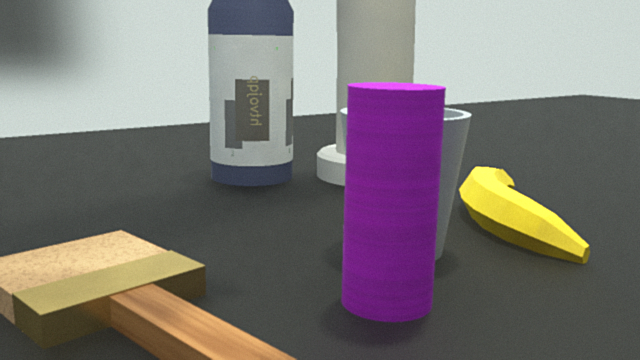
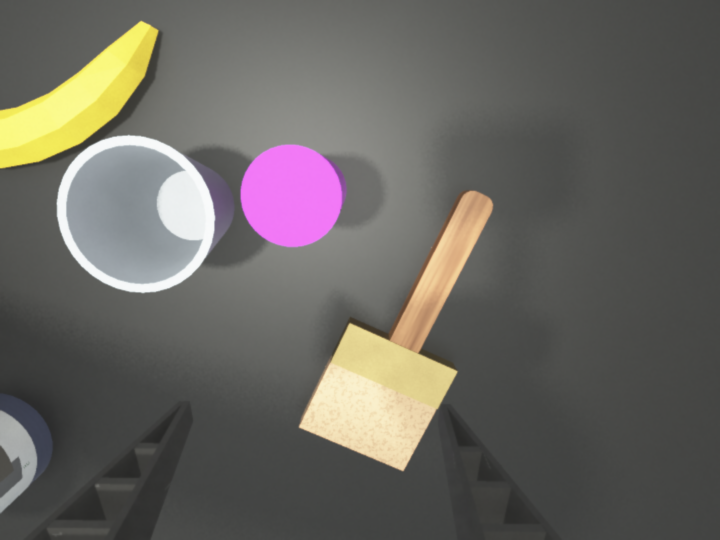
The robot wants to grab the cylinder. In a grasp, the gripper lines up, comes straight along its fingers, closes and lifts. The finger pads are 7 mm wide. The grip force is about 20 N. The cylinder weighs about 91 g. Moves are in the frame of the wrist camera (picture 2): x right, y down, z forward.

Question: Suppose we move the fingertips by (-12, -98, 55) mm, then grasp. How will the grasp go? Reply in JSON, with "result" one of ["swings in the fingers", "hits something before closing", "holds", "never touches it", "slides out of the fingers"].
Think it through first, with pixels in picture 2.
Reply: Open fingertips: (211, 111) and (384, 114)
Their height above the table: 81 mm
Way in: clear.
Between the pads: nothing. They close 6 mm to the side of it.
Answer: {"result": "never touches it"}

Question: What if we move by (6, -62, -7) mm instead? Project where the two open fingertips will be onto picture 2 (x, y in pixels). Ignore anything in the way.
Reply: (206, 173) and (466, 177)

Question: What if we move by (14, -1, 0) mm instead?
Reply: (244, 407) and (491, 409)

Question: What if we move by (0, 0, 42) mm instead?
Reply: (233, 376) and (419, 378)

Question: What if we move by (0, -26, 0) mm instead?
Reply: (191, 315) and (438, 318)
